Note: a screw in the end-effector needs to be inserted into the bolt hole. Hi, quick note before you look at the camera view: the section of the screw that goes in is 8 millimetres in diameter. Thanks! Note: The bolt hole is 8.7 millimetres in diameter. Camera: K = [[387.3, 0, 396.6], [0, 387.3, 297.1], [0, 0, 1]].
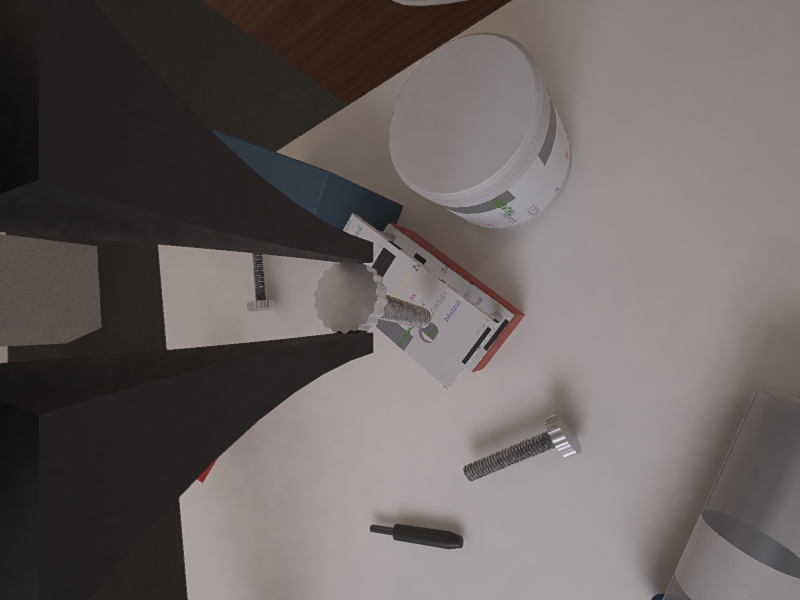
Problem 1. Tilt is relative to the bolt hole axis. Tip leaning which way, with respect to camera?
Away from the camera.
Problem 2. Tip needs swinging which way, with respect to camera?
Toward the camera.
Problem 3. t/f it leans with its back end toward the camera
true
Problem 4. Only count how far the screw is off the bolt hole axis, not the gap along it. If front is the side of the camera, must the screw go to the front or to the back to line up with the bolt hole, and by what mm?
To the back, 3.0 mm.
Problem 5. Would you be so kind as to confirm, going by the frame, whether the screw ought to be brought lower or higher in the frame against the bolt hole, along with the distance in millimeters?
Lower, 6.1 mm
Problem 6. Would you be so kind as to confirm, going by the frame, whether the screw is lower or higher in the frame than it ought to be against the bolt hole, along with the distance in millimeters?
Higher, 6.1 mm
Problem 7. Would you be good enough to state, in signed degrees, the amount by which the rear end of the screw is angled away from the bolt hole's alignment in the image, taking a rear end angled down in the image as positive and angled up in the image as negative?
-10°
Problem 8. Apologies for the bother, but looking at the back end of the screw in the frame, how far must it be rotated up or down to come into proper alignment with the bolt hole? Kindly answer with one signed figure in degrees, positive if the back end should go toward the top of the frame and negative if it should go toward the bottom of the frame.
-10°
